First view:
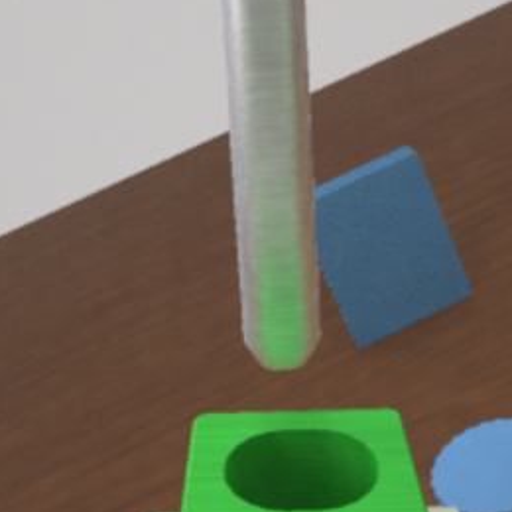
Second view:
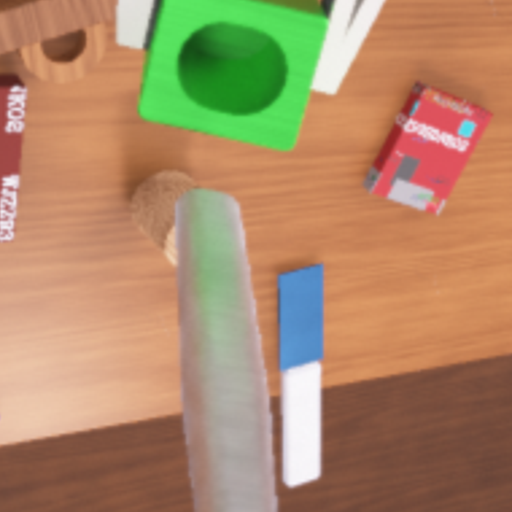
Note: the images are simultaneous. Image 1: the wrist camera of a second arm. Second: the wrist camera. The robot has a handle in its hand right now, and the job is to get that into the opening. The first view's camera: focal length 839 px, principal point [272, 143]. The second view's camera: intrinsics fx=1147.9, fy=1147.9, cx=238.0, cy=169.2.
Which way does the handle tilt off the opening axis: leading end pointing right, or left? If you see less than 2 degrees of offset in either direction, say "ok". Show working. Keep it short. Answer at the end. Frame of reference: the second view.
Leading end at [206, 202]
50 mm back along its center line: [220, 351]
If it were straight, that would be at [211, 343]
The difference has a component of 8.7 px right
At about 7.04 px/mm, that's 8.7 / 7.04 = 1.2 mm
Its tail end leans asin(1.2 / 50) = 1° that way, so its leading end points left
Answer: ok

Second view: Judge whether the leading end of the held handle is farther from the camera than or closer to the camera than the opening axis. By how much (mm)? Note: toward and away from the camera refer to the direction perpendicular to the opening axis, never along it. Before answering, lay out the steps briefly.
The second view: leading end at [206, 202], opening at [232, 69]
The first view: leading end at [283, 361], opening at [301, 467]
Let g be the gap along the axis, d the offset away from the second view's camera, and s the offset to the right in the second view
s ≈ -6.2 mm
In the second view it looks 23.4 mm out along the axis: 0.29 g + 0.95 d + 0.05 s = 23.4
In the first view it looks 15.4 mm out along the axis: 0.81 g + 0.56 d - 0.2 s = 15.4
Solving: g = 0.3 mm, d = 24.9 mm
Answer: farther, 24.9 mm

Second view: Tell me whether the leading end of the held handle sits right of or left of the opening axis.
left

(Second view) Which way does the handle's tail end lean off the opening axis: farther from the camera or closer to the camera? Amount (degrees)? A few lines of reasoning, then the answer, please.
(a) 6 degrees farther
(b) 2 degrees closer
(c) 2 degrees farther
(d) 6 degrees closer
Leading end at [206, 202]
50 mm back along its center line: [220, 351]
If it were straight, that would be at [211, 343]
The difference has a component of 8.6 px farther from the camera
At about 6.12 px/mm, that's 8.6 / 6.12 = 1.4 mm
Its tail end leans asin(1.4 / 50) = 2° that way, so its leading end points closer to the camera
Answer: c
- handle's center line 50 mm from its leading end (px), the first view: [265, 39]
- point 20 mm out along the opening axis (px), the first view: [298, 323]
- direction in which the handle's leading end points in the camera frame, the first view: [0.06, 0.97, 0.24]
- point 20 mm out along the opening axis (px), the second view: [236, 106]
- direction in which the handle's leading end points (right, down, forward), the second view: [-0.07, -0.40, 0.91]
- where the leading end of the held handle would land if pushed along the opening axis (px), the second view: [206, 201]
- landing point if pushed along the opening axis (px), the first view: [283, 364]

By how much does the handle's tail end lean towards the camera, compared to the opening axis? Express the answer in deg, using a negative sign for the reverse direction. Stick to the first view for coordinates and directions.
-1

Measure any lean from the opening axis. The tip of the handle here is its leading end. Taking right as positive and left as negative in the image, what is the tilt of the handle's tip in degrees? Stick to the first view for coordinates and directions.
2°
